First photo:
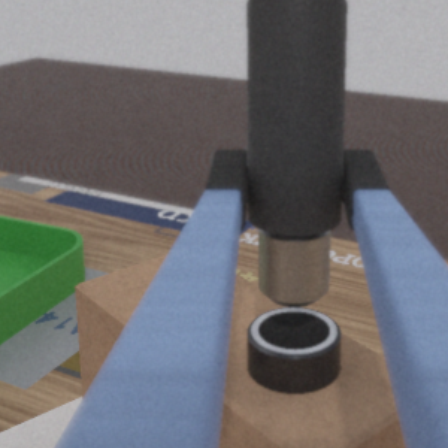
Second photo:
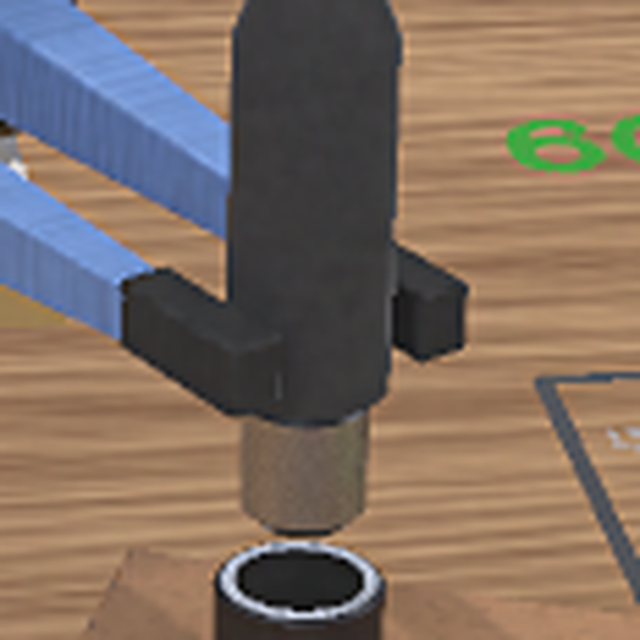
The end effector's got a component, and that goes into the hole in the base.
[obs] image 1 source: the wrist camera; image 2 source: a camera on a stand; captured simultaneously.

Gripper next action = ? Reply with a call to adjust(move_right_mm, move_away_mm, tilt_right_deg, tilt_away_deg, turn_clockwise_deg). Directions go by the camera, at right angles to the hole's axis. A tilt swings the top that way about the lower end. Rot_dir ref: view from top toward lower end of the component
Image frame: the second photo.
adjust(-0.1, -0.1, 0, 0, 0)
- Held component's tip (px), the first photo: [293, 295]
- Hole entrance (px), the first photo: [294, 329]
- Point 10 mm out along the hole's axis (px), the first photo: [294, 275]
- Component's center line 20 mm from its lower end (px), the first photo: [295, 181]
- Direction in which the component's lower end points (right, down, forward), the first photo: [0.00, 0.97, 0.24]
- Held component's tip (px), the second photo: [302, 517]
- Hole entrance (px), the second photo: [299, 579]
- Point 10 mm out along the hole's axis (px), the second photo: [302, 483]
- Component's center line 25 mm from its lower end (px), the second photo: [309, 273]
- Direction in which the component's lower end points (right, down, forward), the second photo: [-0.03, 0.95, 0.31]
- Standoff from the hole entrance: 6.4 mm
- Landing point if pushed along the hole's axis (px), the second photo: [300, 579]
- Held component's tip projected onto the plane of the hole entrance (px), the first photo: [293, 329]
